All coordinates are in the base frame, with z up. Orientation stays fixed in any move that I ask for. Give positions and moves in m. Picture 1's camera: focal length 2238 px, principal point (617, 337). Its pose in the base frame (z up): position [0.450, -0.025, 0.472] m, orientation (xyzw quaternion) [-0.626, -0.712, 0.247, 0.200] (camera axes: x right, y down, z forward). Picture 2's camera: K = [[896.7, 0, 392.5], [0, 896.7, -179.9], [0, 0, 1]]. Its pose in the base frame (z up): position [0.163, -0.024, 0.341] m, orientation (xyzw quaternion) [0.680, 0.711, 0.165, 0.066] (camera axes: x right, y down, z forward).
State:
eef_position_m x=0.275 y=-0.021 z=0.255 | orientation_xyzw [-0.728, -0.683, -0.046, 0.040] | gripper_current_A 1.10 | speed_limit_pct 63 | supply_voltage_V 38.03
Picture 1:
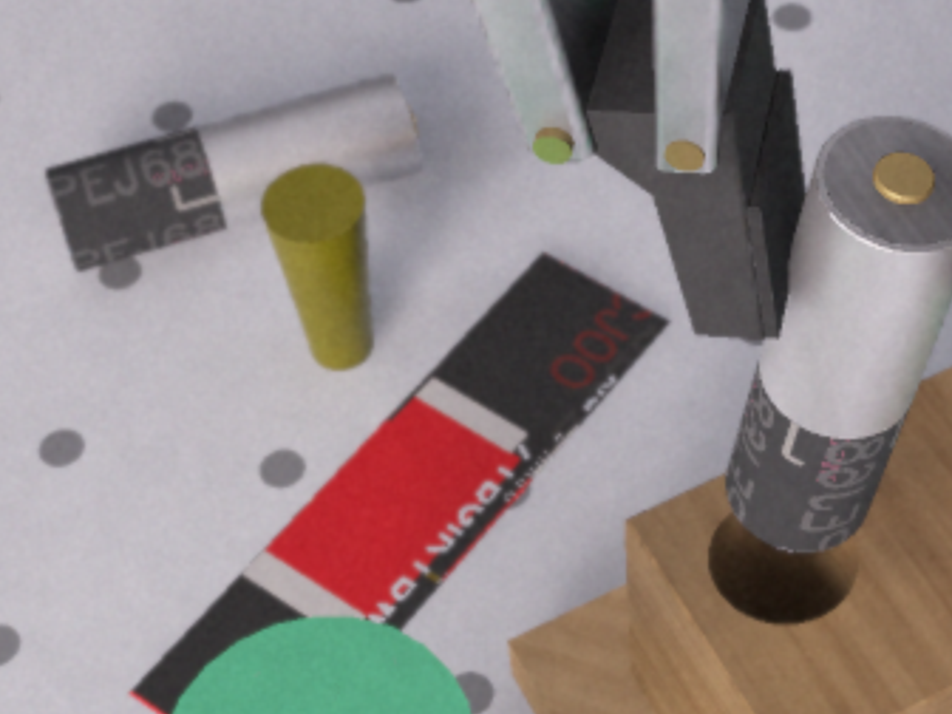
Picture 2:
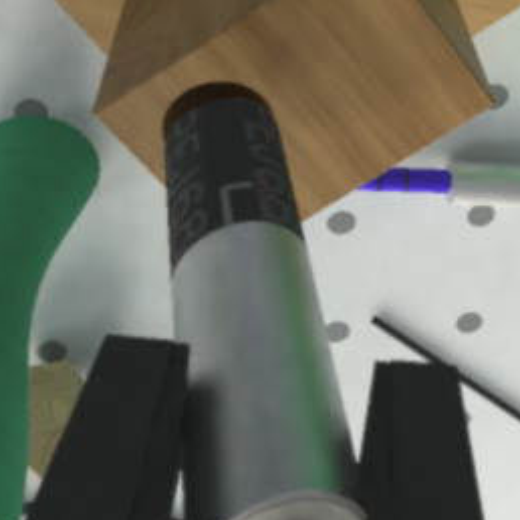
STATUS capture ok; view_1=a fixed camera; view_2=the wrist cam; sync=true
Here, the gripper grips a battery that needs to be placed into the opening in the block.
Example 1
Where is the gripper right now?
x=0.275 y=-0.021 z=0.255

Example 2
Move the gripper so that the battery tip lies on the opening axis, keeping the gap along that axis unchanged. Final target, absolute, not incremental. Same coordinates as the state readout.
x=0.280 y=-0.022 z=0.255

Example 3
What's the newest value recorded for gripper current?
1.10 A

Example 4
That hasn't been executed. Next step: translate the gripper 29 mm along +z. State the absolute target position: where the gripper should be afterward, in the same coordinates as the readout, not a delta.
x=0.275 y=-0.021 z=0.284
